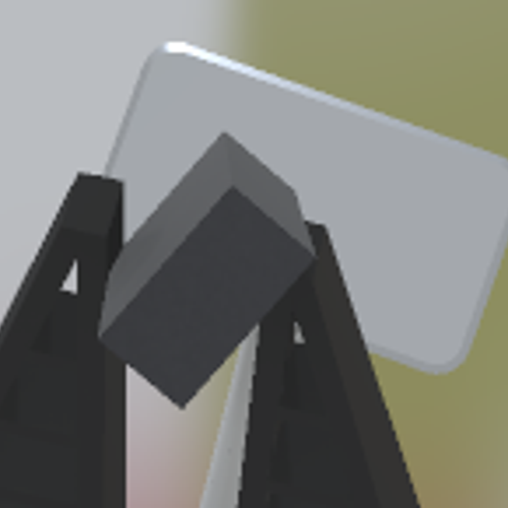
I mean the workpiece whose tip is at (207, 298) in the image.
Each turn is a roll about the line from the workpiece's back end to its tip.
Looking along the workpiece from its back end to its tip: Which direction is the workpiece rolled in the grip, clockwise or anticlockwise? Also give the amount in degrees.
29° anticlockwise
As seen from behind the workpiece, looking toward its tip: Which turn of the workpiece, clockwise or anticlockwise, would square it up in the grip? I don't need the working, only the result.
clockwise
